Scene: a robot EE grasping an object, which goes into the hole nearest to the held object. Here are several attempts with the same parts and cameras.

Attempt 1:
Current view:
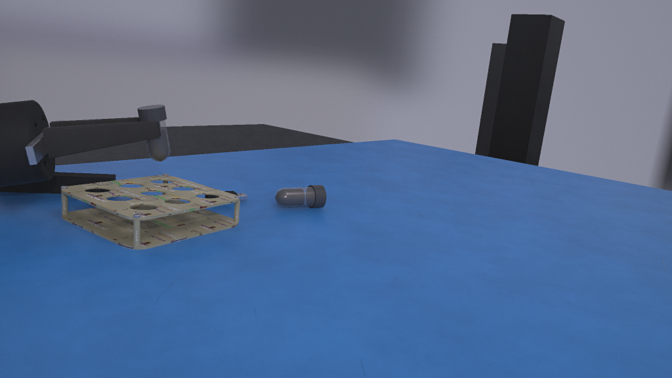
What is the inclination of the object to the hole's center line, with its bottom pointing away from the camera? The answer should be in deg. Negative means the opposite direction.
+2
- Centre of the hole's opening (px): (161, 180)
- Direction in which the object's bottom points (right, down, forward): [0.07, 0.95, 0.32]

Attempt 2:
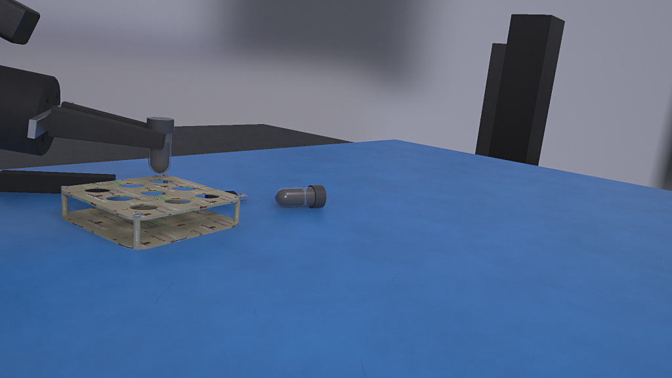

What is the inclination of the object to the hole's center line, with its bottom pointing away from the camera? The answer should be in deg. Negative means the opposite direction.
0
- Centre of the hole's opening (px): (161, 180)
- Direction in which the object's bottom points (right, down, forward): [-0.09, 0.97, 0.22]

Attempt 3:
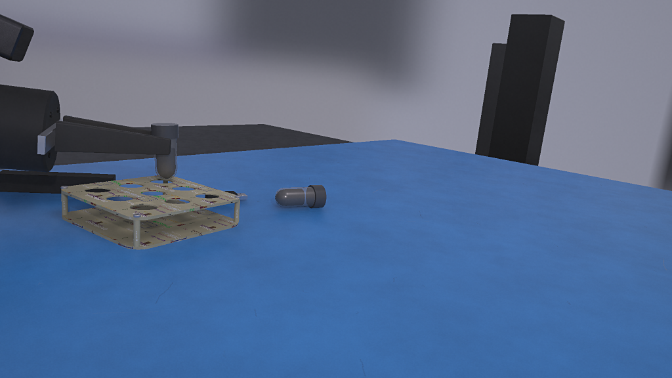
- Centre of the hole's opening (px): (161, 180)
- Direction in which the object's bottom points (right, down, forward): [-0.04, 0.97, 0.23]

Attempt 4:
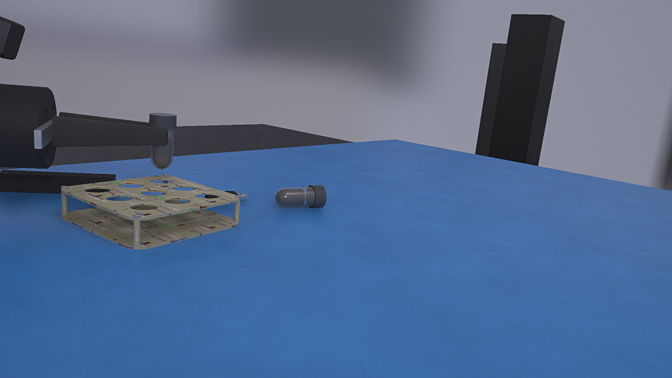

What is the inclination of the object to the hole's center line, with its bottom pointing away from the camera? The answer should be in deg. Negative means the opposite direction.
0
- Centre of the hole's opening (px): (161, 180)
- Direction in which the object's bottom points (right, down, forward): [-0.10, 0.97, 0.22]

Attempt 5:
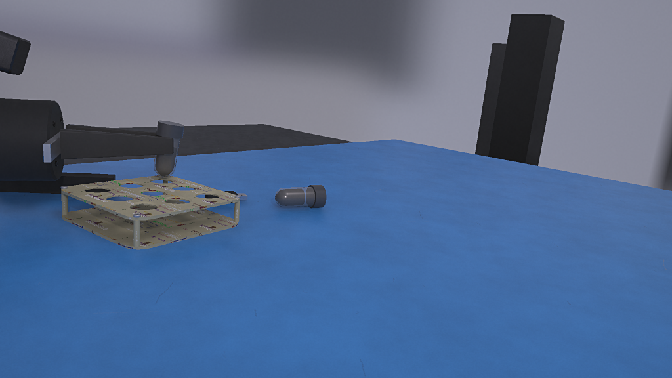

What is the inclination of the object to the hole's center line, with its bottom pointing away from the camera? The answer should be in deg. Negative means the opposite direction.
0
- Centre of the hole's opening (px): (161, 180)
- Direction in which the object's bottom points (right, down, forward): [-0.21, 0.96, 0.18]

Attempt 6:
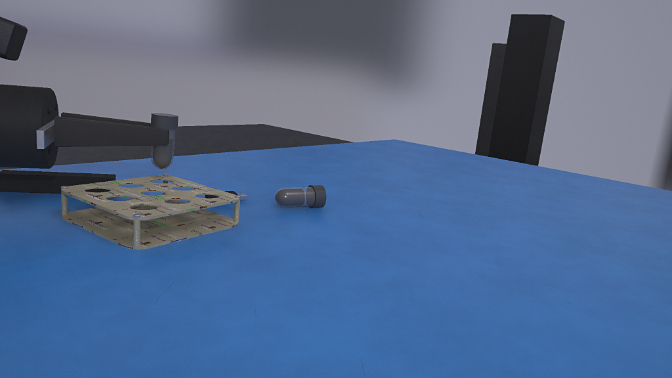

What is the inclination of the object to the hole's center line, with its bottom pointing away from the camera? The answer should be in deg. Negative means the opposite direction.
-1
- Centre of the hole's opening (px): (161, 180)
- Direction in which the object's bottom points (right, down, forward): [-0.13, 0.97, 0.20]

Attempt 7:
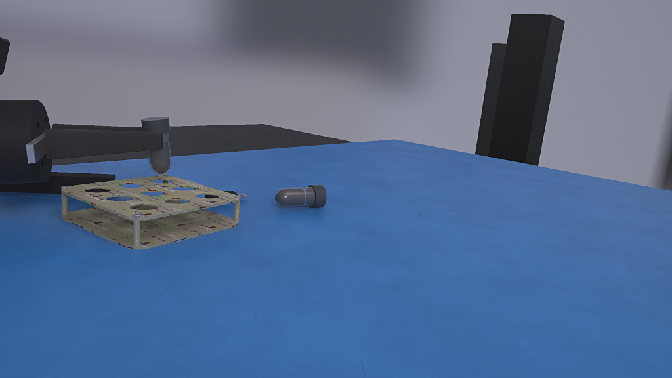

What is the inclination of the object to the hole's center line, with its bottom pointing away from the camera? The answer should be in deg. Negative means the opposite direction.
0
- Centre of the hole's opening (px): (161, 180)
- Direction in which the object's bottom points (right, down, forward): [0.03, 0.96, 0.27]

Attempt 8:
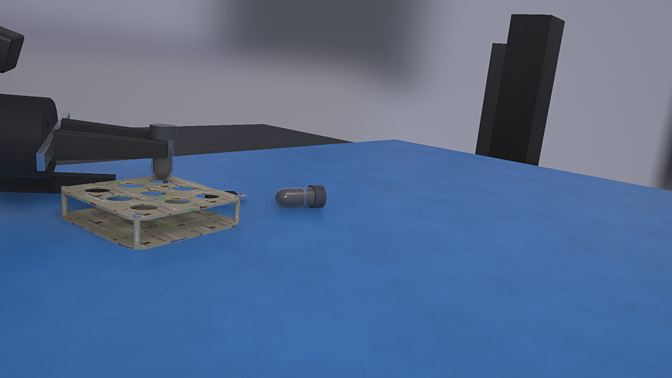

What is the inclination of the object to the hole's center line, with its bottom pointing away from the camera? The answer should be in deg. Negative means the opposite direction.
-2
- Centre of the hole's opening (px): (161, 180)
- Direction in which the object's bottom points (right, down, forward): [-0.09, 0.98, 0.20]
